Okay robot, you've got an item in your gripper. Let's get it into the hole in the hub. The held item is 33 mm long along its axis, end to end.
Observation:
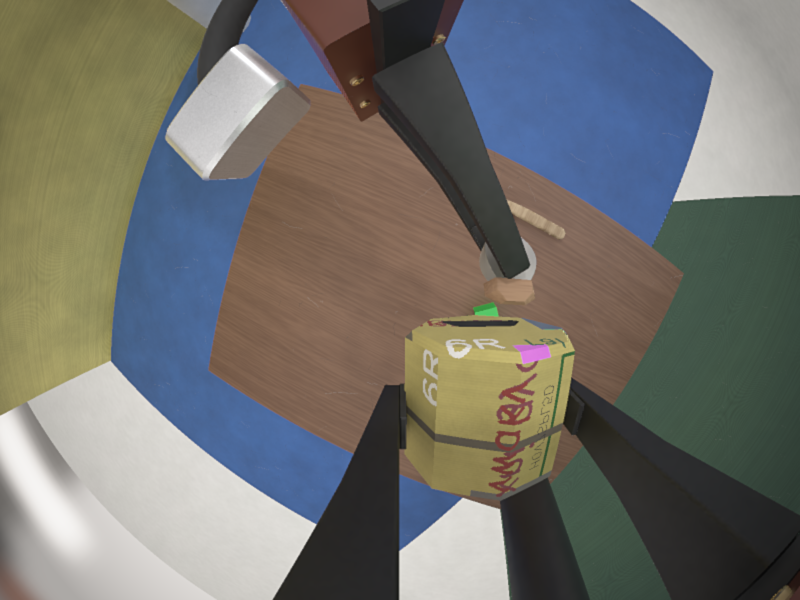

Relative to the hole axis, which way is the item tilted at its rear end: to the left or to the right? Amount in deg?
9° left
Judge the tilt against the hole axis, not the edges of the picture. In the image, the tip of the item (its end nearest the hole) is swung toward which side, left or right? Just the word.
right
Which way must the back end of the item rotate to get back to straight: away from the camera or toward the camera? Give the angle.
Toward the camera, 34°
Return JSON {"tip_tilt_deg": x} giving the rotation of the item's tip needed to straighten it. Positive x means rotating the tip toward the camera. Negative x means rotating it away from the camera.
{"tip_tilt_deg": -34}
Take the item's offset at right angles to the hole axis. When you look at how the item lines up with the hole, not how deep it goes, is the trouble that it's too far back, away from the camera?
Yes
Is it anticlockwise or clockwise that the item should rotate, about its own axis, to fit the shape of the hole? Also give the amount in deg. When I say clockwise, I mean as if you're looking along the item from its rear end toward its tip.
3° clockwise
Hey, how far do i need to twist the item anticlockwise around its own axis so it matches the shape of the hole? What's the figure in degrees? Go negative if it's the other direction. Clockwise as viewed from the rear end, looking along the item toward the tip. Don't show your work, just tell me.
-3
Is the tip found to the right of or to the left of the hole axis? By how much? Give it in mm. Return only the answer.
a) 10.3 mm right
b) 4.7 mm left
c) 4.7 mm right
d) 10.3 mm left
a
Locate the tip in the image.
(514, 303)
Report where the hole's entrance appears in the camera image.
(483, 323)
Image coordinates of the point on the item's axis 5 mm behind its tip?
(512, 291)
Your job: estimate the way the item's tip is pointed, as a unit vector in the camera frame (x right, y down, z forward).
[-0.03, 0.89, -0.45]
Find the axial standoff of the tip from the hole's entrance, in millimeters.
2.5
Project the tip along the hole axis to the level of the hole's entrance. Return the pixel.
(514, 309)
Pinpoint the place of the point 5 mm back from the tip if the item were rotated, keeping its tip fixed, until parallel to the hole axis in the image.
(514, 290)
